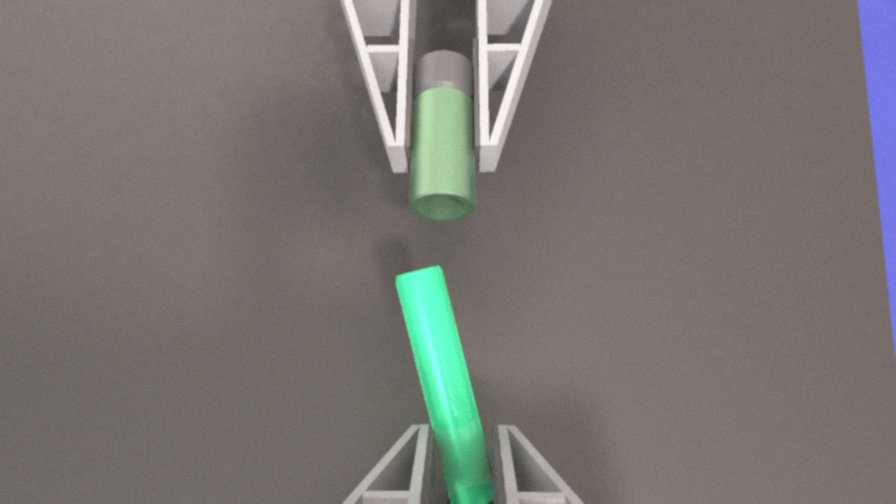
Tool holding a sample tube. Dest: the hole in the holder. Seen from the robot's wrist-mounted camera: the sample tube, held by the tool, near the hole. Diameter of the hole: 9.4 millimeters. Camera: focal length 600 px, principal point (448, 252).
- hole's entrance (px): (442, 208)
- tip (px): (417, 271)
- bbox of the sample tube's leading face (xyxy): [396, 266, 438, 276]
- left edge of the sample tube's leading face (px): (396, 276)
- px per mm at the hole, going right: 5.2

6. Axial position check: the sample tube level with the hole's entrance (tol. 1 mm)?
no
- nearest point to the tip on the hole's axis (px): (441, 271)
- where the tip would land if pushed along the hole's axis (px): (419, 208)

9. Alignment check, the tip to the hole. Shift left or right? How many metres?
right, 0.004 m

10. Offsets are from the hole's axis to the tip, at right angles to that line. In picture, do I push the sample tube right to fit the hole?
Yes

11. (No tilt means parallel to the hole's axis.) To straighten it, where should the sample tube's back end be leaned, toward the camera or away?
It should be leaned toward the camera.
